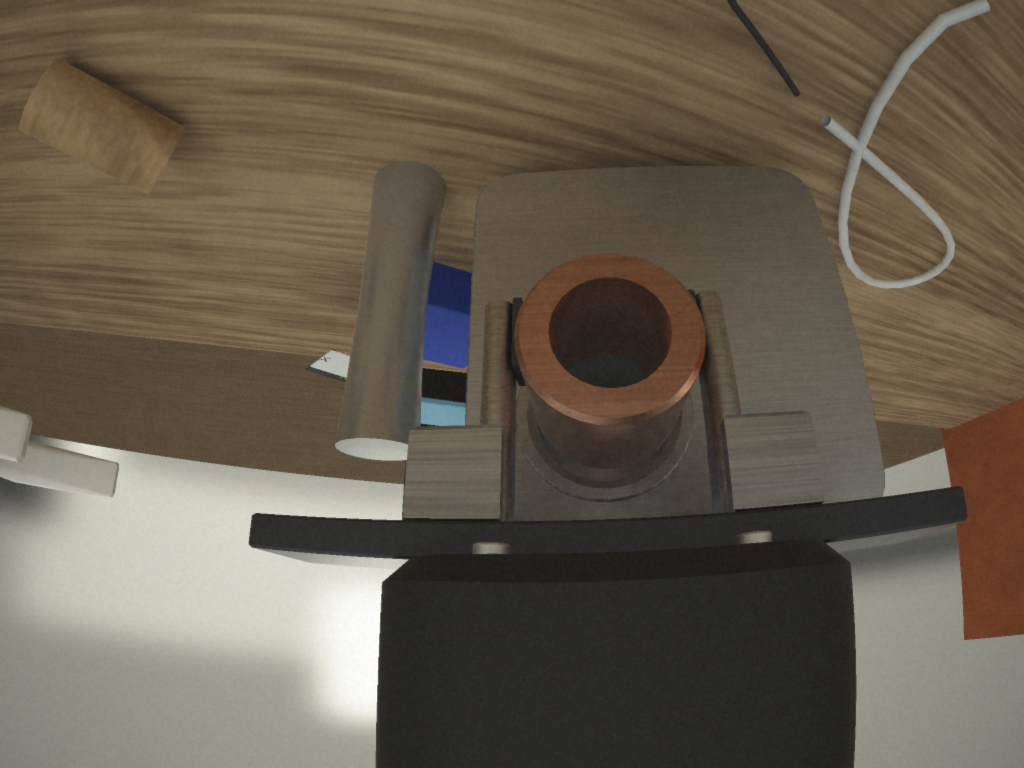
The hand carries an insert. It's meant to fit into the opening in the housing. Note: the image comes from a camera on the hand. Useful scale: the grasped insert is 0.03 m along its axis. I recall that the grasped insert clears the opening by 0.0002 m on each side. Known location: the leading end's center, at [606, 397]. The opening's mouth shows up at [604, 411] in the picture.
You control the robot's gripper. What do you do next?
It's lined up and straight, so push it straight in.
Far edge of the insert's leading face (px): [610, 331]
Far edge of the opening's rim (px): [608, 348]
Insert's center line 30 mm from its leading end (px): [610, 331]
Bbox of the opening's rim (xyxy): [536, 348, 673, 479]
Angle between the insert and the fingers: 87.4°
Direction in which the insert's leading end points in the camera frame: [0.15, 0.36, 0.92]
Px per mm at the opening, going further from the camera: 4.3
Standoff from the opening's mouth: 9 mm
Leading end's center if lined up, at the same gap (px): [605, 397]
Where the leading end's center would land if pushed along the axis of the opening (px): [605, 411]
